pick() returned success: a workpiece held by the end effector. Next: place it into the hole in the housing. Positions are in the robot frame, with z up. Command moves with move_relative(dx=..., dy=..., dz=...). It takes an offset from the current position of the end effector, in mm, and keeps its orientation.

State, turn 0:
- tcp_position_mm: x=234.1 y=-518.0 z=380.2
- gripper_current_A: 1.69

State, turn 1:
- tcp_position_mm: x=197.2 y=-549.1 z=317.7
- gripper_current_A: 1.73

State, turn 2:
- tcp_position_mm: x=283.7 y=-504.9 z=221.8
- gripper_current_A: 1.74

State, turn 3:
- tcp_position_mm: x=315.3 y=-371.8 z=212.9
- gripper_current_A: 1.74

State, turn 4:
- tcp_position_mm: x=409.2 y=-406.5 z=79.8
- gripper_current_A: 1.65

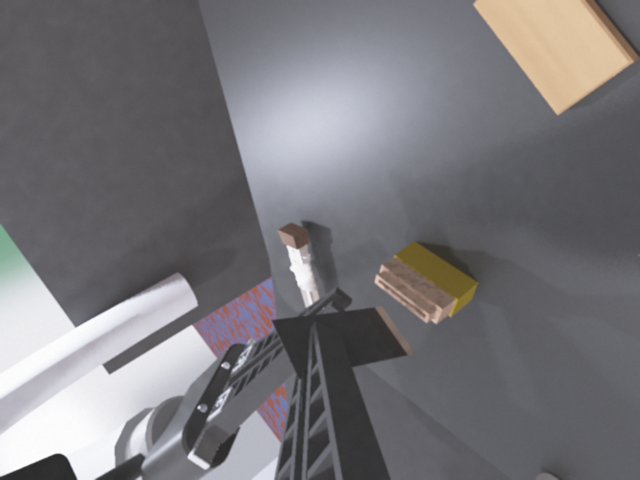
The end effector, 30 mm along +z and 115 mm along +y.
move_relative(dx=0.0, dy=115.0, dz=30.0)

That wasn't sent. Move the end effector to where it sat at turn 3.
move_relative(dx=-93.9, dy=34.7, dz=133.1)
